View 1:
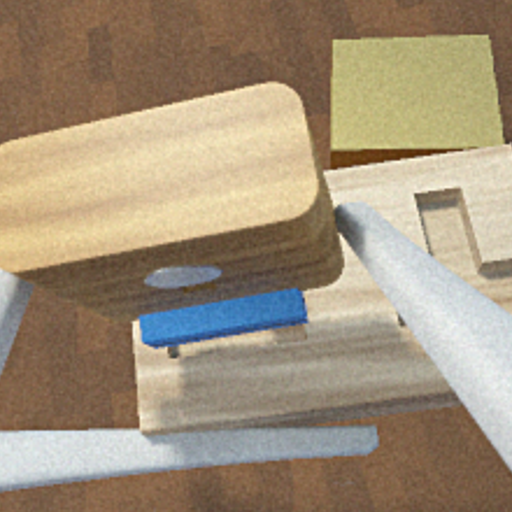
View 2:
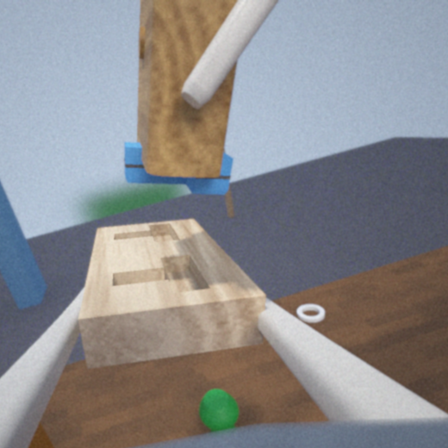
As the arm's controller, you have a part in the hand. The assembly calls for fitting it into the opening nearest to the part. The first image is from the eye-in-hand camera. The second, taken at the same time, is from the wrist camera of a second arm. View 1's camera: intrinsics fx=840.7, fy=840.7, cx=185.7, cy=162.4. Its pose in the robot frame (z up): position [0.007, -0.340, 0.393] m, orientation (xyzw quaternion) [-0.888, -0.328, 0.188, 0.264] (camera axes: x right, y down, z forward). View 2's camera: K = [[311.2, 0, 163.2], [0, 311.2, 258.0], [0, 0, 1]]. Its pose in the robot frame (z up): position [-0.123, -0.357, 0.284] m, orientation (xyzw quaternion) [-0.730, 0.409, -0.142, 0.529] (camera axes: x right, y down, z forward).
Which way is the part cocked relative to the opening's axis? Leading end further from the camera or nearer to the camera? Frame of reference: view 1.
Further

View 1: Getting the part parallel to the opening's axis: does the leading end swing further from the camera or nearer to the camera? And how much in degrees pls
Nearer, 5°

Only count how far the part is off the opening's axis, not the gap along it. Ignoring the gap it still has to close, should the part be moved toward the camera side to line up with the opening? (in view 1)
No

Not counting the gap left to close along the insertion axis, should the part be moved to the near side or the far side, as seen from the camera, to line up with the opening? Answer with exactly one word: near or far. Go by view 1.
far

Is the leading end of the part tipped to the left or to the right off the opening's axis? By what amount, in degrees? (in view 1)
Right, 9°

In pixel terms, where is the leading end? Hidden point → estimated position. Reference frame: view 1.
[221, 261]

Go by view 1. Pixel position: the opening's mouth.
[228, 283]

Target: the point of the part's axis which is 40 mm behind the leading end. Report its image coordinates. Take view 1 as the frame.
[156, 193]

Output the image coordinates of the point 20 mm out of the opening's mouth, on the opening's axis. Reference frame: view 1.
[220, 247]

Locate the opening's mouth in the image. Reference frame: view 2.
[156, 274]

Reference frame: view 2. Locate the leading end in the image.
[170, 180]

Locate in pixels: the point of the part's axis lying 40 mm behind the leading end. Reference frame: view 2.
[183, 5]

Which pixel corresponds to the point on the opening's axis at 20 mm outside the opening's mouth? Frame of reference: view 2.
[151, 212]

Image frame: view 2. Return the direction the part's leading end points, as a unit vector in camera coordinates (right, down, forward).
[-0.07, 0.88, 0.48]

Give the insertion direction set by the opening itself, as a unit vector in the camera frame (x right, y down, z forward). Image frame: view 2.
[0.06, 0.93, 0.37]

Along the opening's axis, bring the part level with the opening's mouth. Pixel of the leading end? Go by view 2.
[175, 271]

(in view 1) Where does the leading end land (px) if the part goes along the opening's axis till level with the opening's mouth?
[234, 311]

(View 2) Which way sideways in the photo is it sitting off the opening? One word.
right

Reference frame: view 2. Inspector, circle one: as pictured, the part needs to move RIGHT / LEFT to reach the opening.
Left

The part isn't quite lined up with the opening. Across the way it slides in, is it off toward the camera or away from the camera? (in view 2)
away
